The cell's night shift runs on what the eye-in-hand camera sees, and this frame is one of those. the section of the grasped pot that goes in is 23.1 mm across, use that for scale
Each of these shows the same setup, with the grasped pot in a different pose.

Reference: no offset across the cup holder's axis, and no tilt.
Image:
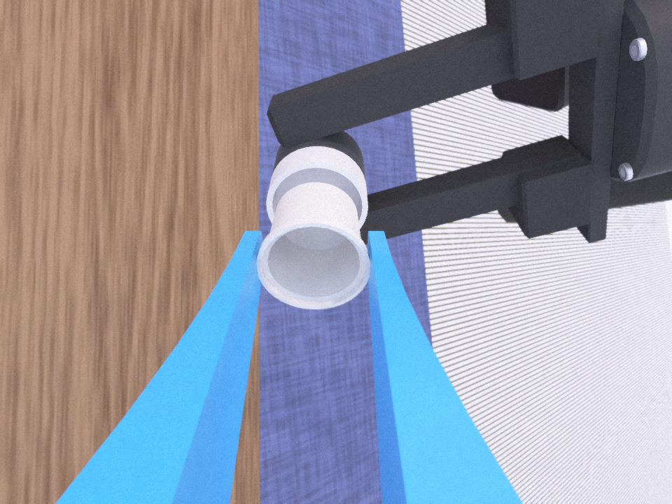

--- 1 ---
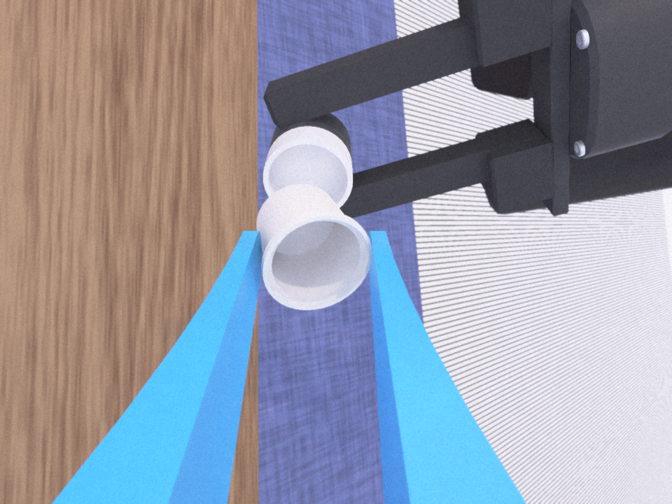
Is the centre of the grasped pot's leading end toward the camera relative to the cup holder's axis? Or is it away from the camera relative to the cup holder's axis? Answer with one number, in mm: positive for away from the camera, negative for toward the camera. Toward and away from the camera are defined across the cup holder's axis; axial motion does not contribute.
-1.4
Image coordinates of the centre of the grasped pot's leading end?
(297, 221)
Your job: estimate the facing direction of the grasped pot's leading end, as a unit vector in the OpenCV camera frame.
[-0.31, -0.54, 0.78]

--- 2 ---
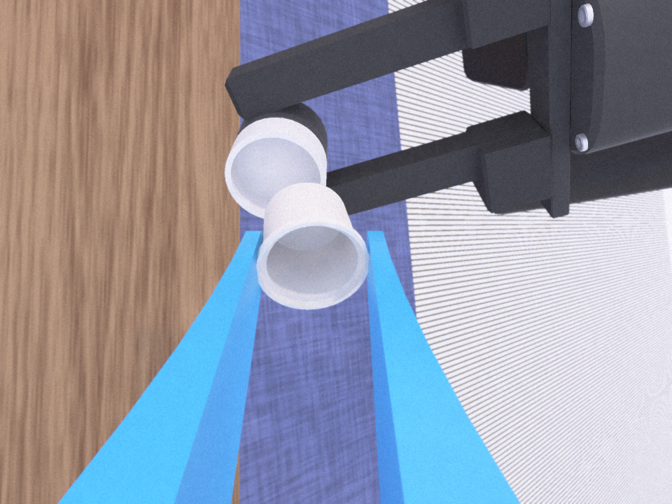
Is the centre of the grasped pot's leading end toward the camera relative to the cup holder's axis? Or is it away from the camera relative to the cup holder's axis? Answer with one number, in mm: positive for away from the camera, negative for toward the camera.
4.4
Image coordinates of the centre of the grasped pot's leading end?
(305, 218)
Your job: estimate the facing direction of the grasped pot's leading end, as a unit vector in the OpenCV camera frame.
[-0.14, -0.61, 0.78]

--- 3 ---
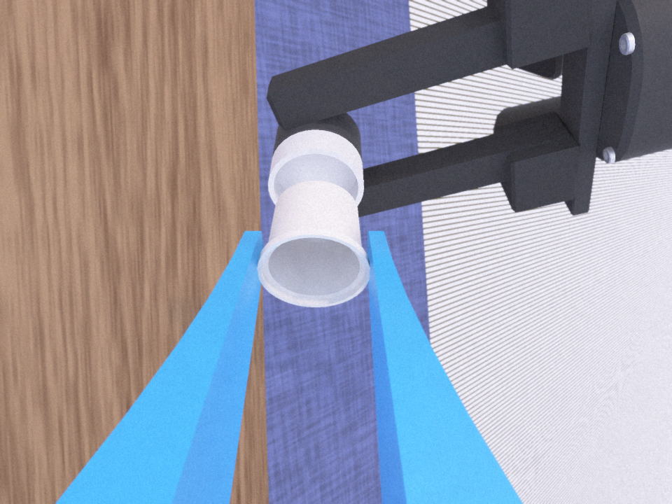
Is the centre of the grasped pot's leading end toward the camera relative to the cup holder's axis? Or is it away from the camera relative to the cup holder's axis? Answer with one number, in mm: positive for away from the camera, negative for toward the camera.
-3.9
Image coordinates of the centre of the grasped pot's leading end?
(316, 213)
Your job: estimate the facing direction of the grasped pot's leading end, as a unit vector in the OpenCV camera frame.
[0.00, -0.74, 0.68]

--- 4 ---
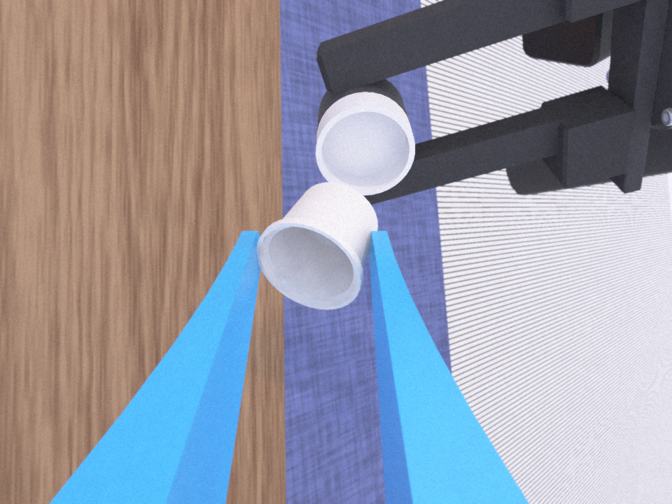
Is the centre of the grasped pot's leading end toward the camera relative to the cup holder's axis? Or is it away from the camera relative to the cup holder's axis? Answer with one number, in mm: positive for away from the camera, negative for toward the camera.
9.2
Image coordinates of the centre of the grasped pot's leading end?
(337, 218)
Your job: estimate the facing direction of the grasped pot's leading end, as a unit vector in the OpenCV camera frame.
[0.35, -0.62, 0.70]

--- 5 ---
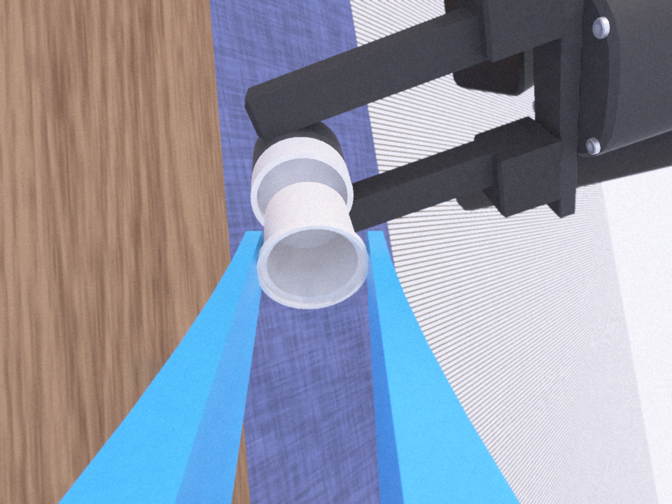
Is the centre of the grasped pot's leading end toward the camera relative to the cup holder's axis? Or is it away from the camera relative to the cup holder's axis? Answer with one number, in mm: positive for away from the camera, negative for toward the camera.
2.2
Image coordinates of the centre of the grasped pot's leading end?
(306, 217)
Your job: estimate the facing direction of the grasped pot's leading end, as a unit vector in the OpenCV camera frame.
[-0.13, -0.65, 0.75]
